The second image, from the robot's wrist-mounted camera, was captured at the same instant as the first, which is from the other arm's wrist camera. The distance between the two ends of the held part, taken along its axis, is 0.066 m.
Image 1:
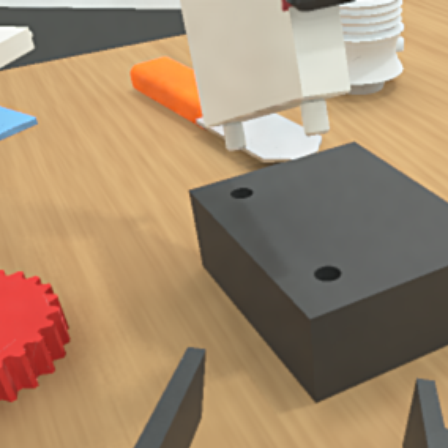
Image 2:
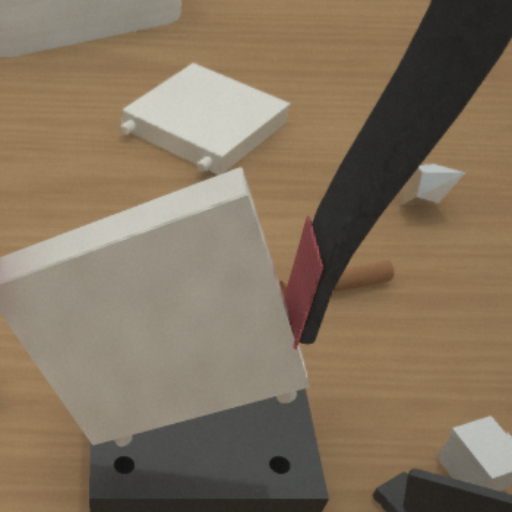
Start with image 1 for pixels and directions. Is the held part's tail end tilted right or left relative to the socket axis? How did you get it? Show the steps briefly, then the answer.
Leading end at (272, 143)
30 mm back along its center line: (248, 2)
If it were straight, that would be at (259, 3)
The difference has a component of 11.5 px left
At about 4.71 px/mm, that's 11.5 / 4.71 = 2.4 mm
Its tail end leans asin(2.4 / 30) = 5° that way, so its leading end points right
So: Left
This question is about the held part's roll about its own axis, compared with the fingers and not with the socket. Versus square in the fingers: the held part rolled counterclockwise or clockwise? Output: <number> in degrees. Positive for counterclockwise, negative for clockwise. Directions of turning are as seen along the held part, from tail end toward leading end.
-1
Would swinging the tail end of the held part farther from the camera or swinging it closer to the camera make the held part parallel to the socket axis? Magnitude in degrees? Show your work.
If it were straight, the held part would be seen about 66° from end-on
It's seen about 90° from end-on
Its tail end leans 90 - 66 = 24° farther from the camera, so its leading end points closer to the camera
So: Closer, 24°
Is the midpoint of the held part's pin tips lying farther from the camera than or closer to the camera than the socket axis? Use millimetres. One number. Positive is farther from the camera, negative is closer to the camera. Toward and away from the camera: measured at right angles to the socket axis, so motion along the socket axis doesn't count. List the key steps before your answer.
Image 1: leading end at (272, 143), socket at (280, 229)
Image 2: leading end at (203, 419), socket at (202, 464)
Let g be the gap along the axis, d the offset away from image 1's camera, and s the offset to the right in image 1
s ≈ -0.1 mm
In image 1 it looks 20.0 mm out along the axis: 0.86 g + 0.51 d = 20.0
In image 2 it looks -2.3 mm across the axis (right is positive): -0.98 d + 0.18 s = -2.3
Solving: g = 21.9 mm, d = 2.3 mm
So: 2.3
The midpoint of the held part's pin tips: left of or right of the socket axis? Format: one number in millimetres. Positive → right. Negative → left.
-0.1
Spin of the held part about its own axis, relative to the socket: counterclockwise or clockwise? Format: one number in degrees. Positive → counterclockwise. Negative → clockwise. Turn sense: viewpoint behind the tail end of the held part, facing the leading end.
0
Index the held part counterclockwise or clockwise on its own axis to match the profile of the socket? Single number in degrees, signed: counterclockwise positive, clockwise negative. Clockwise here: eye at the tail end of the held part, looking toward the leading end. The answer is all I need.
0
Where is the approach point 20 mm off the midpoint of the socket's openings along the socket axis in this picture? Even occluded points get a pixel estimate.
(274, 154)
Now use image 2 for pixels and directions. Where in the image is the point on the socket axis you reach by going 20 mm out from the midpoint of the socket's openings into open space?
(210, 425)
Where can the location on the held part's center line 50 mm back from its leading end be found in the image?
(135, 284)
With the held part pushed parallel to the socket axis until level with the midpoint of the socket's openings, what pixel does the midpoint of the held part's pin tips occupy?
(194, 462)
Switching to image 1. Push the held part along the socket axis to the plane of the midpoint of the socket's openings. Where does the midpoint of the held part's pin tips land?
(280, 225)
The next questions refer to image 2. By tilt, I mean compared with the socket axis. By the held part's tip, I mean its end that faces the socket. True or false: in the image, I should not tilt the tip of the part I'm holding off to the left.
False
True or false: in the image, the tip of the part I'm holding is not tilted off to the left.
True
